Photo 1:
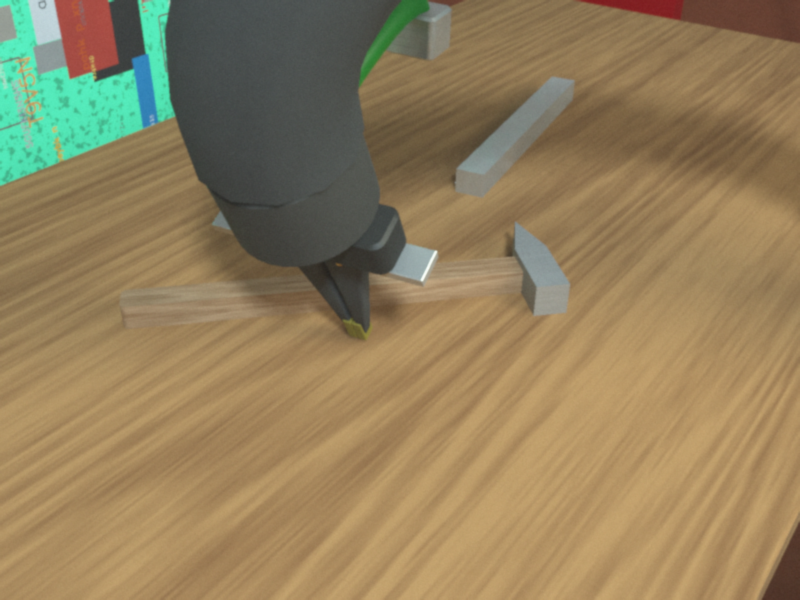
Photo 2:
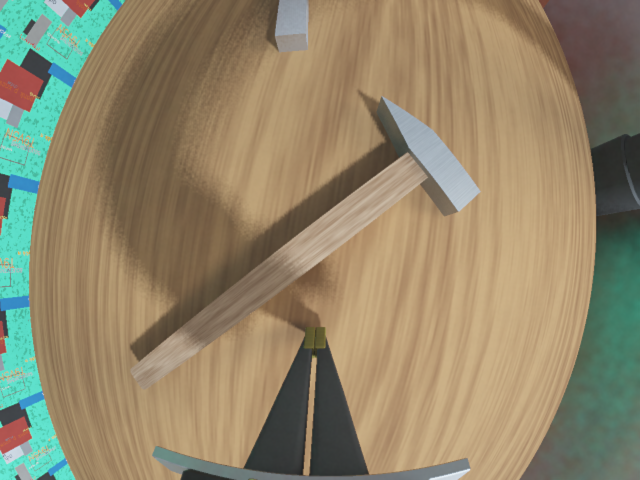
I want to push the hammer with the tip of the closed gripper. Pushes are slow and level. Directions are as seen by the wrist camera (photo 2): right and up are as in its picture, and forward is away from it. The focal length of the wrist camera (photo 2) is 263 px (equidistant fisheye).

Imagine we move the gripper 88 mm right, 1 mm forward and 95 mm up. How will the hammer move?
It slides, and turns counterclockwise by about 20° (seen from above).

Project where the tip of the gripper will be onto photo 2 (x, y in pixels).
(450, 180)
